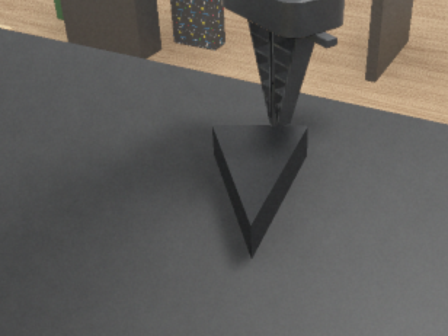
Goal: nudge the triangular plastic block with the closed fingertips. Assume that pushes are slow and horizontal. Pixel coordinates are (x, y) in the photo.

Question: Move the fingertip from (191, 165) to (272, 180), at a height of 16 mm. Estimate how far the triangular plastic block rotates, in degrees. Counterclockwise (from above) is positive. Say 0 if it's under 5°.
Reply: 28
